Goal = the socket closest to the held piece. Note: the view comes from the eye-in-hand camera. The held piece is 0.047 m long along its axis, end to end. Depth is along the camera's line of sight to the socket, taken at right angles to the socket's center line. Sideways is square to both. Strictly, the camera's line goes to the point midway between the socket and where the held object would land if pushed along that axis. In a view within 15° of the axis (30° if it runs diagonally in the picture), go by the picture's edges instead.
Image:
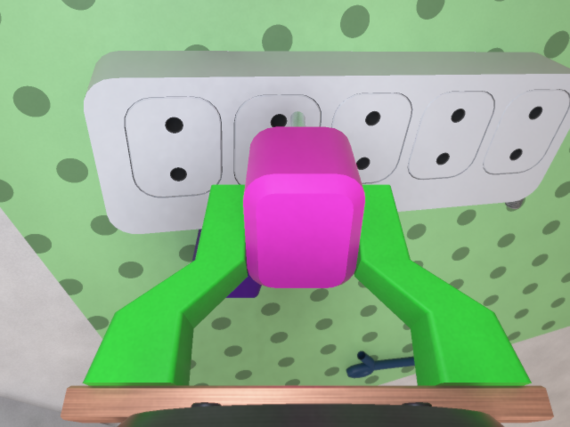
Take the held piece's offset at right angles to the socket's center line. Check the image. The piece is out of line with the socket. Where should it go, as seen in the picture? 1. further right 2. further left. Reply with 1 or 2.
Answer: 2
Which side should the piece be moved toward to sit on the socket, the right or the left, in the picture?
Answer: left
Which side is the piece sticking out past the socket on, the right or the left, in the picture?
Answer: right
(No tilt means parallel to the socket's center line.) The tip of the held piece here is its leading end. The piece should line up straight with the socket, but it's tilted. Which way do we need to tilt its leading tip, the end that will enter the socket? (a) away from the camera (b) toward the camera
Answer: b
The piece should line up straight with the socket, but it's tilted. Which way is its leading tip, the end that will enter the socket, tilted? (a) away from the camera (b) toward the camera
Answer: a
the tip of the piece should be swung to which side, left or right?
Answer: left
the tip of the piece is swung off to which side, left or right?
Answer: right
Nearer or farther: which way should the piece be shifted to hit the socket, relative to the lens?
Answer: Farther
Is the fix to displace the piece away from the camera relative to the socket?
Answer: Yes
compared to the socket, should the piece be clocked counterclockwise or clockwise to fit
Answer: clockwise
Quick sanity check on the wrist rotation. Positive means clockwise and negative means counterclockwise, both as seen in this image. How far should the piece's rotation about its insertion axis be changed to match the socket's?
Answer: 4°
